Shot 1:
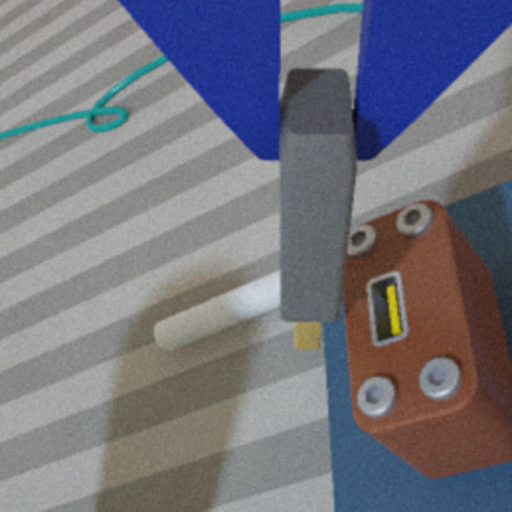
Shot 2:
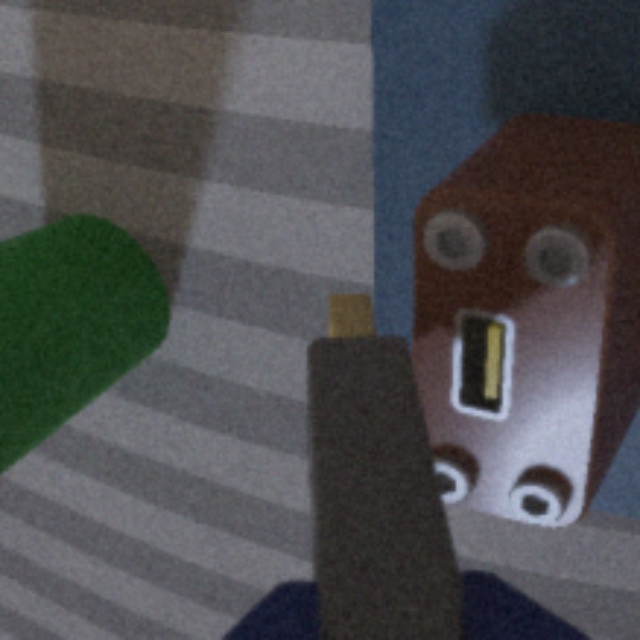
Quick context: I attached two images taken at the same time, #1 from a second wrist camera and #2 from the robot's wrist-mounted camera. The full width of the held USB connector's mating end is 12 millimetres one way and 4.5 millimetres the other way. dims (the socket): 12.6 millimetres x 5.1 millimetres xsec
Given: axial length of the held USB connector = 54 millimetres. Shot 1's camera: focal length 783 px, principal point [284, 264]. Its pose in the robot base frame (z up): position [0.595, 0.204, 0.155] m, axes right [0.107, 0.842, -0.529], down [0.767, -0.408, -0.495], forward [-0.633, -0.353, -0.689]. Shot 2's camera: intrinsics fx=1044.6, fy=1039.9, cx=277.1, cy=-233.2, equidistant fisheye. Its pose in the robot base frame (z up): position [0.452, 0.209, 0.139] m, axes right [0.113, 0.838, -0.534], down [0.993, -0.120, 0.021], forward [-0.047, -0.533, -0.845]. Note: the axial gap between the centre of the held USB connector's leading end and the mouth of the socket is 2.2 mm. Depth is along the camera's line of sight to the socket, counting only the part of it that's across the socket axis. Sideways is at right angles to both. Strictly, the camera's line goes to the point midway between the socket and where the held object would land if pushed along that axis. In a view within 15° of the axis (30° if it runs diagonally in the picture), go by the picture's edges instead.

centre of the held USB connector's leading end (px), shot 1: [306, 322]
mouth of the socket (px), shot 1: [386, 308]
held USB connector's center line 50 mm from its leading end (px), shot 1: [317, 122]
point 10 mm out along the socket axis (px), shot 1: [360, 281]
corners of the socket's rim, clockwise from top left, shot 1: [370, 283], [395, 274], [403, 334], [377, 342]
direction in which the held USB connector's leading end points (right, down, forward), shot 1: [-0.01, 0.59, 0.81]
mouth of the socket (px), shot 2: [482, 365]
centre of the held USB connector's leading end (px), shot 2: [349, 336]
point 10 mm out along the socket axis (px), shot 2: [444, 412]
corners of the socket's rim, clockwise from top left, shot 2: [462, 313], [507, 322], [501, 414], [458, 405]
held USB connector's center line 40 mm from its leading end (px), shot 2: [379, 579]
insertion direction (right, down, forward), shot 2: [0.53, -0.02, 0.85]
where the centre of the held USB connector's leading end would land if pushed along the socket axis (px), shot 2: [358, 328]
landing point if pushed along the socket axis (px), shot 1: [312, 327]
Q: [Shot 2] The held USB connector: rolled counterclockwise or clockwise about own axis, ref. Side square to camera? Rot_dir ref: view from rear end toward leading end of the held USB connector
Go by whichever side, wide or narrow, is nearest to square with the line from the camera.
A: clockwise
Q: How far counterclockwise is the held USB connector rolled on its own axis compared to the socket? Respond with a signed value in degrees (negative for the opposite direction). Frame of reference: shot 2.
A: -1
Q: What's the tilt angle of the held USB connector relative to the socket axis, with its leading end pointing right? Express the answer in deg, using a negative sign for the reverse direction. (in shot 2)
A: -27
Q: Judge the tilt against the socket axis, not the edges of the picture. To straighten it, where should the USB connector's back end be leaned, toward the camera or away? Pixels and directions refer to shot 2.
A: It should be leaned away from the camera.
